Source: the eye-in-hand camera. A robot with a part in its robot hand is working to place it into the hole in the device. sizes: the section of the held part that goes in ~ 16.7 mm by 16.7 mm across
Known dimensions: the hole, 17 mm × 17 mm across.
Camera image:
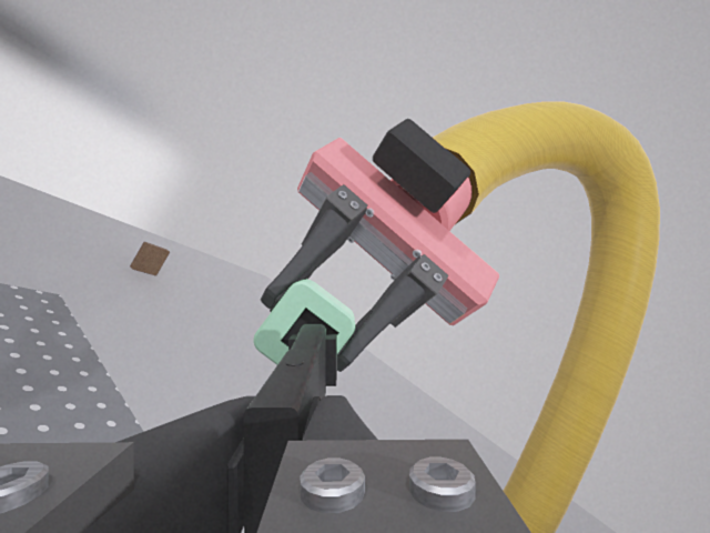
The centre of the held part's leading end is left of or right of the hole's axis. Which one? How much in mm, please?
3 mm right

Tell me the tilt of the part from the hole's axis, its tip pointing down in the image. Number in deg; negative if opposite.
0

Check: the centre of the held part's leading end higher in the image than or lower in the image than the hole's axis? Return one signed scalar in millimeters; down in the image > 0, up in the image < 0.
6

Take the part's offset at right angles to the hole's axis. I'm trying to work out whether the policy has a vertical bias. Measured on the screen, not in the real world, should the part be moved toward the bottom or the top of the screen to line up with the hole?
Top
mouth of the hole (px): (309, 336)
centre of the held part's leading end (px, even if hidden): (314, 356)
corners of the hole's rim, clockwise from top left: (305, 306), (339, 332), (313, 366), (279, 340)
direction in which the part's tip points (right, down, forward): [-0.02, -0.01, 1.00]
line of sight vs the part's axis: 15°
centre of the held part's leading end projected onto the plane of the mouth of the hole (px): (317, 350)
